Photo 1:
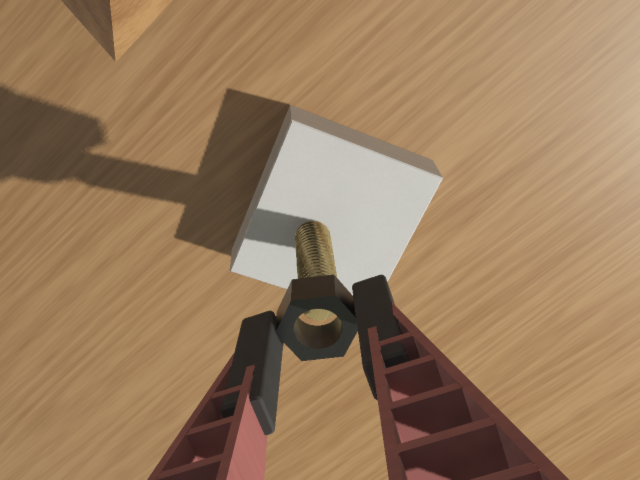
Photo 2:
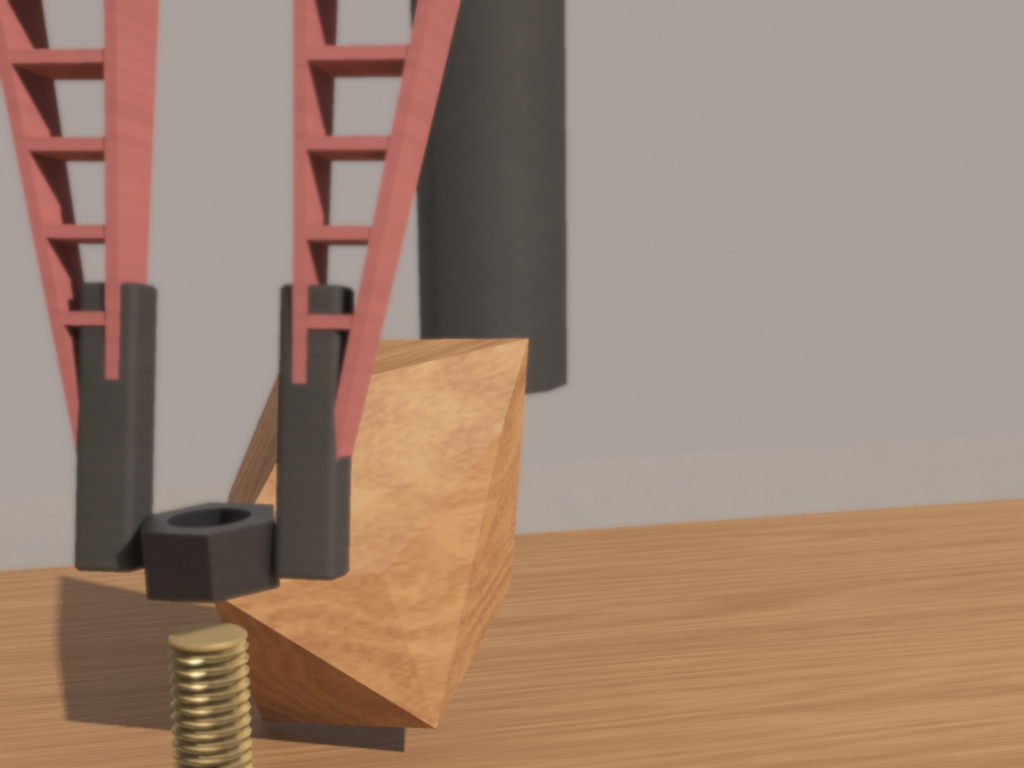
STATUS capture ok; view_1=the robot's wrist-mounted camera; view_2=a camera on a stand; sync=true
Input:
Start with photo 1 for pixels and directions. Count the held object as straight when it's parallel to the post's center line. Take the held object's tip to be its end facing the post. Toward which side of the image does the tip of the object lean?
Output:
Right
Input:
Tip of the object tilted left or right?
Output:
Right
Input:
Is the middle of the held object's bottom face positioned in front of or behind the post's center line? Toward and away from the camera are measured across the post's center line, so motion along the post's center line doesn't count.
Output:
In front
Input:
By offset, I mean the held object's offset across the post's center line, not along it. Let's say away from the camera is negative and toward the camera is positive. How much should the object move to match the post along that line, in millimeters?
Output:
-3 mm
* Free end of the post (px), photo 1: (320, 304)
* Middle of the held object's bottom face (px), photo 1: (317, 306)
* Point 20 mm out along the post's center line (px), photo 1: (326, 358)
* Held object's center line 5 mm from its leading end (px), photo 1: (317, 319)
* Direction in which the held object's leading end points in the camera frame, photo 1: [-0.02, -0.48, 0.88]
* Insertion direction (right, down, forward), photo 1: [-0.06, -0.47, 0.88]
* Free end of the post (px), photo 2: (207, 633)
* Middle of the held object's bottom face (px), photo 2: (214, 584)
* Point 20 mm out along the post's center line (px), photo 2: (201, 474)
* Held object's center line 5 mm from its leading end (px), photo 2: (211, 545)
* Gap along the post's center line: 5 mm
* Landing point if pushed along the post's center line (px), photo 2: (216, 626)
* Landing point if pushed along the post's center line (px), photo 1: (316, 293)
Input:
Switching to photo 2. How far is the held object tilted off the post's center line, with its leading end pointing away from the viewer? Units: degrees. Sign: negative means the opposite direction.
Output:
-1
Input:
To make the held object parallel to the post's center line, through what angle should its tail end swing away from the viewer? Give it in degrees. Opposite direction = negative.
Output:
-1
